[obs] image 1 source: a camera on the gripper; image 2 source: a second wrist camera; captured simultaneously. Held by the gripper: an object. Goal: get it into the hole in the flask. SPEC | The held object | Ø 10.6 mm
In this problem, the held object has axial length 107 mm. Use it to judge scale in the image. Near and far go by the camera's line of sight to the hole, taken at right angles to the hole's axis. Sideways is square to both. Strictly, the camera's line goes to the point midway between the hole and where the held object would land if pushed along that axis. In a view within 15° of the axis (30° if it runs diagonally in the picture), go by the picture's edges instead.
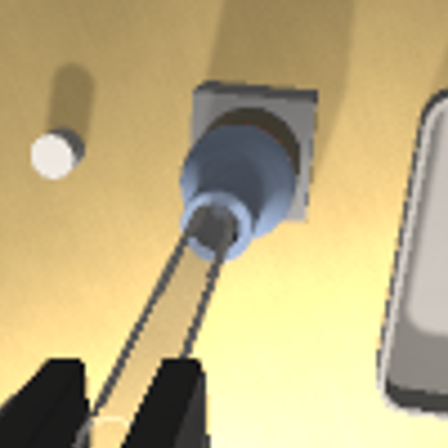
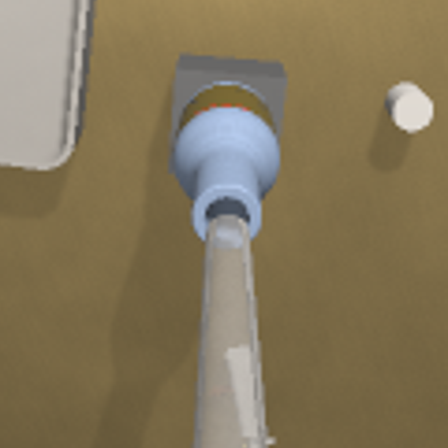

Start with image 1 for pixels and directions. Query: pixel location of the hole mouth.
(216, 227)

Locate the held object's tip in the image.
(212, 224)

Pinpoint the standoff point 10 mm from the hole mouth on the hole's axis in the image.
(211, 238)

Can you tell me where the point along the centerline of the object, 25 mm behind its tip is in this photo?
(197, 258)

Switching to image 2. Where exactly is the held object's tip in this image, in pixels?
(227, 234)

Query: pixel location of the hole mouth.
(226, 218)

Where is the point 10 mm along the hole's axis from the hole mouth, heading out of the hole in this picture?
(227, 233)

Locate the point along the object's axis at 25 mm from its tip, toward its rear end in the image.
(228, 274)

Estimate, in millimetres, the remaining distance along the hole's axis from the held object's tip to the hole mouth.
Can't tell exactly at this size: about 0 to 25 mm. A closer look would settle it.

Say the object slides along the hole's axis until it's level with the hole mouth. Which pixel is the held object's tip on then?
(227, 226)

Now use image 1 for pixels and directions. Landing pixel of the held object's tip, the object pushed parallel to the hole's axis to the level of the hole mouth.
(215, 218)

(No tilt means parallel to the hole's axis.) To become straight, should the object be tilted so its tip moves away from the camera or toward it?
It should be tilted so its tip moves away from the camera.

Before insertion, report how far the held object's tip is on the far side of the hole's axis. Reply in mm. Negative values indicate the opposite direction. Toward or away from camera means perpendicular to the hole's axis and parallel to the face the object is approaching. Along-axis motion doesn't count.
-1.8

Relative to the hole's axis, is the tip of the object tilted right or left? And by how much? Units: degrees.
1° left
